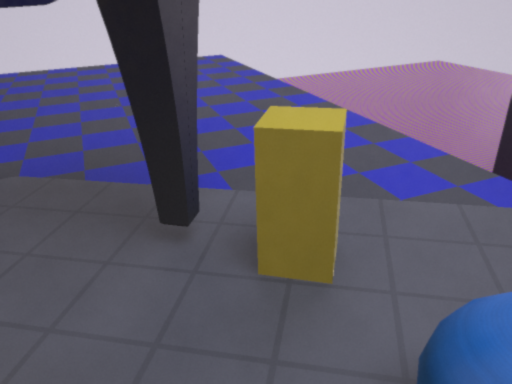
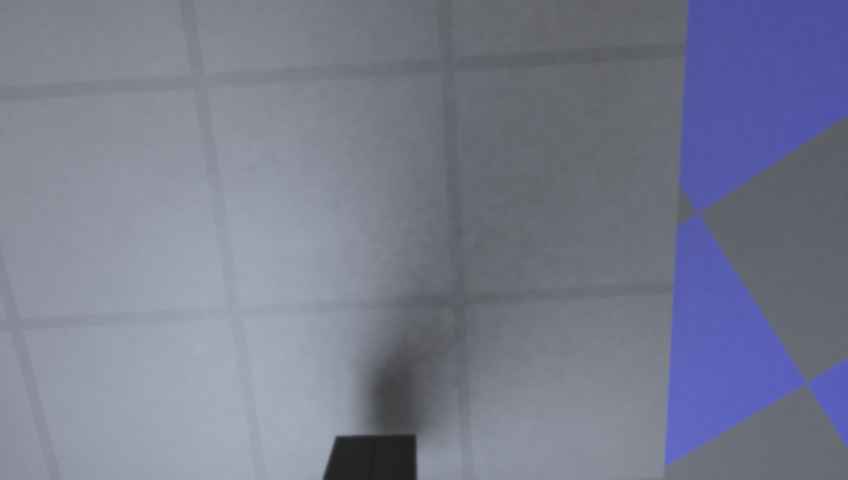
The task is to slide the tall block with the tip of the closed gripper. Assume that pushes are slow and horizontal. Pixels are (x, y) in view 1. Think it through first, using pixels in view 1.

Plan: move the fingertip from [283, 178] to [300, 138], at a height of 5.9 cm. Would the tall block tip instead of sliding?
Center of mass: [301, 194]
The push is 5.9 cm up, and the edge of the base is 1.5 cm past the center of mass.
Tipping takes table friction over about 0.3, and most tables have more.
Answer: Yes
